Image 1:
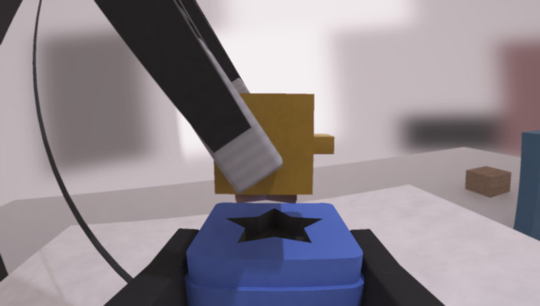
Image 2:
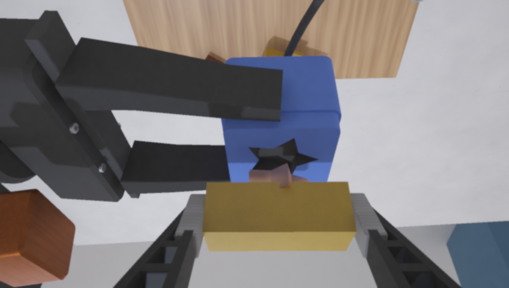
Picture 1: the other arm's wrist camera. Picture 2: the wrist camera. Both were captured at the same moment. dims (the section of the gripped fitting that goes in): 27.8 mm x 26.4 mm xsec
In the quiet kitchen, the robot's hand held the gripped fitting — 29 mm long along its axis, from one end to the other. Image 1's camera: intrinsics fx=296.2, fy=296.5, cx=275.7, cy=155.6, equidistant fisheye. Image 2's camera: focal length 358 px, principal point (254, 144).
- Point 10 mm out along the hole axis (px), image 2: (281, 178)
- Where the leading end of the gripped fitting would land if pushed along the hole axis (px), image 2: (275, 157)
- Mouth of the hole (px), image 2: (280, 159)
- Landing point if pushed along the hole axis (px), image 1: (267, 227)
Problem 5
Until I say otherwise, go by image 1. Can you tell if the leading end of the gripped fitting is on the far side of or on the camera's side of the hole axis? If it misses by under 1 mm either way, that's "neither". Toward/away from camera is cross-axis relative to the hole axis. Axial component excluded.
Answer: Camera's side
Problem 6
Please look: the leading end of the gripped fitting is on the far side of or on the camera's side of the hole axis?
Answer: Camera's side
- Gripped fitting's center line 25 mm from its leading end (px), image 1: (267, 113)
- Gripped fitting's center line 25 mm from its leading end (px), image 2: (277, 232)
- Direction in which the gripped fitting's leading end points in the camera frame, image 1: [-0.01, 0.99, 0.14]
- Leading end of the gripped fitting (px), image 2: (275, 178)
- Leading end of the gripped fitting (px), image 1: (267, 193)
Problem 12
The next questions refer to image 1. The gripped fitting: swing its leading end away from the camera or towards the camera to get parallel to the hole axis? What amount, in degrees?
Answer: 0°
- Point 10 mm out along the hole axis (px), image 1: (274, 196)
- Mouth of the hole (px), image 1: (274, 224)
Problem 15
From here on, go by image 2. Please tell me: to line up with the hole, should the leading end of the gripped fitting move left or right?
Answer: Right
